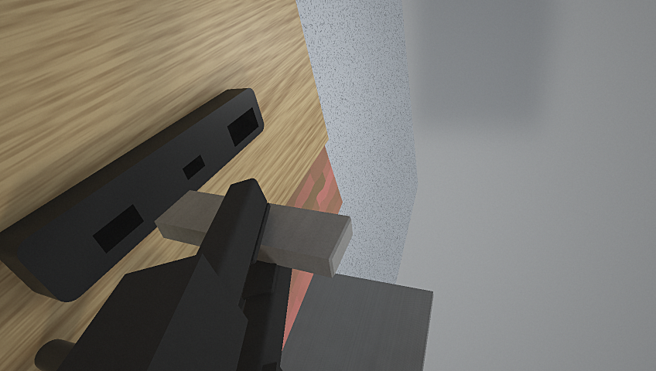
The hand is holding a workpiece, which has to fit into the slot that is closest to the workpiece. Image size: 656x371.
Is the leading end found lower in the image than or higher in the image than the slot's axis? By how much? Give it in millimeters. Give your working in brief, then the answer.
Leading end at [175, 212], slot at [120, 228]
Gap along the axis ≈ 44.6 mm
Pushed straight in, it lands at [108, 203]
Its miss has a component of 22.2 px up in the image
Scale that way ≈ 2.06 px/mm
Offset = 22.2 / 2.06 = 10.8 mm
Final answer: 10.8 mm higher
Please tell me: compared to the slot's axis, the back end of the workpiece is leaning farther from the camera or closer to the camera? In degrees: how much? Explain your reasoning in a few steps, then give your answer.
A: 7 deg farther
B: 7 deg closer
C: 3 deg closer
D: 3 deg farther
If it were straight, the workpiece would be seen about 42° from end-on
It's seen about 45° from end-on
Its back end leans 45 - 42 = 3° farther from the camera, so its leading end points closer to the camera
Final answer: D
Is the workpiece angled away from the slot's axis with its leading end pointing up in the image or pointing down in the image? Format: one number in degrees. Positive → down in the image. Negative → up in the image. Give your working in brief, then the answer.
Leading end at [175, 212]
50 mm back along its center line: [275, 232]
If it were straight, that would be at [273, 225]
The difference has a component of 6.1 px down in the image
At about 2.69 px/mm, that's 6.1 / 2.69 = 2.3 mm
Its back end leans asin(2.3 / 50) = 3° that way, so its leading end points up in the image
Final answer: -3
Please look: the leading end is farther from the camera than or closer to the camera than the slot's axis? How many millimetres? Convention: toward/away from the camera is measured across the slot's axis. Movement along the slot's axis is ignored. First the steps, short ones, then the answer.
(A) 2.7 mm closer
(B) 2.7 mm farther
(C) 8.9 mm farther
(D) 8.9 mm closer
Leading end at [175, 212], slot at [120, 228]
Gap along the axis ≈ 44.6 mm
Pushed straight in, it lands at [108, 203]
Its miss has a component of 17.3 px closer to the camera
Scale that way ≈ 1.94 px/mm
Offset = 17.3 / 1.94 = 8.9 mm
Final answer: D
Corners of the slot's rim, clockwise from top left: [92, 235], [132, 204], [144, 221], [106, 253]
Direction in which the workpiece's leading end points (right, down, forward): [-0.92, -0.12, 0.36]
